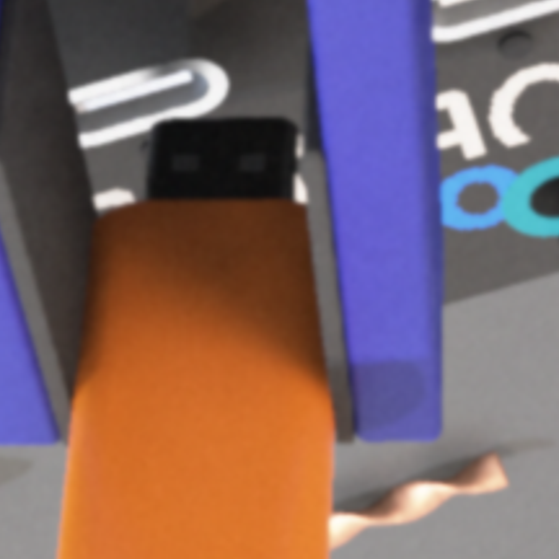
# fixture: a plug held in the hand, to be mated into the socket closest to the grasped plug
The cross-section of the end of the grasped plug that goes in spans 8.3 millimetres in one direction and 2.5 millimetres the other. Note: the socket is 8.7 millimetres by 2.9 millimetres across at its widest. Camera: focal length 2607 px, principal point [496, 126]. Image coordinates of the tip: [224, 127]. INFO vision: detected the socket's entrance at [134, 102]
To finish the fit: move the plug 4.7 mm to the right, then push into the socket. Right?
Not yet. That move goes the wrong way. Swing the plug's back end 11.1° to the right and 4.3° toward the viewer, pivoting on its tip. Roll it 10.8° anticlockwise, as seen from its back end. Move the plug 4.7 mm to the left. Then guide it straight in.
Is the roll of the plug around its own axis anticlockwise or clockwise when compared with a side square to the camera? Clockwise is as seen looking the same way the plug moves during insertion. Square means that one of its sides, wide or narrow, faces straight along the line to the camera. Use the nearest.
anticlockwise
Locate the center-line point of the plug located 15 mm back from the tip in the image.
[208, 359]
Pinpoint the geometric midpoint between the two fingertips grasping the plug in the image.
[216, 337]
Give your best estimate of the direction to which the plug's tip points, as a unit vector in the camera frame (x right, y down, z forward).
[-0.01, -0.81, 0.59]
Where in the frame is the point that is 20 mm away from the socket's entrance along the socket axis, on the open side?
[177, 391]
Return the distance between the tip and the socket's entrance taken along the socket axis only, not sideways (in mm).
3.0
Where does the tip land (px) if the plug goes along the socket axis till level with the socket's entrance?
[217, 87]
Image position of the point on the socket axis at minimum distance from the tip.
[140, 142]
